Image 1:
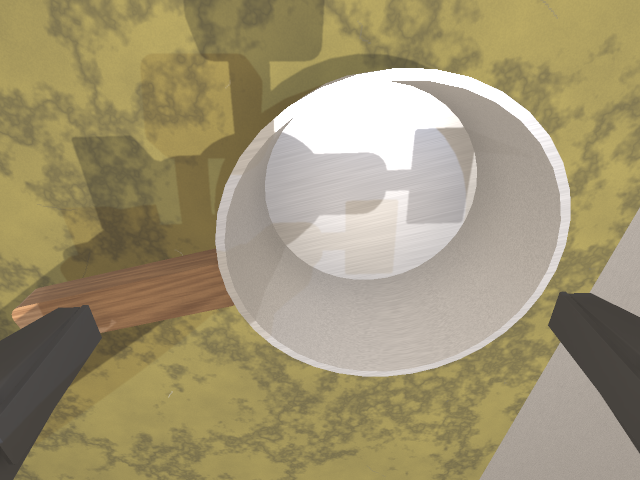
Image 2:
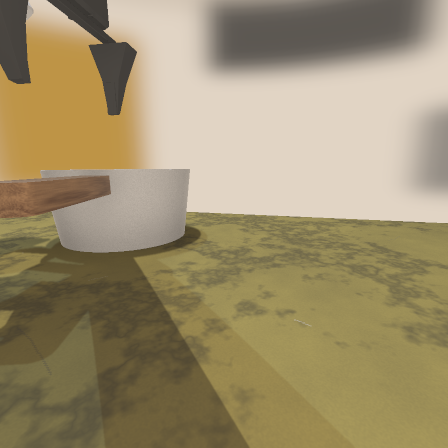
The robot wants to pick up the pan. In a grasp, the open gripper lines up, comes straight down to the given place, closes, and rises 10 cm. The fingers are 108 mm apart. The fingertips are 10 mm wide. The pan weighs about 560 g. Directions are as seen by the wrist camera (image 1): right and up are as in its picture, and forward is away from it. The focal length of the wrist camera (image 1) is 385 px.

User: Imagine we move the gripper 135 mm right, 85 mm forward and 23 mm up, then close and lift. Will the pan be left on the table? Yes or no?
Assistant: No

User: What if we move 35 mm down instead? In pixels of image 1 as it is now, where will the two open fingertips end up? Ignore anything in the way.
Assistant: (96, 469) and (552, 457)
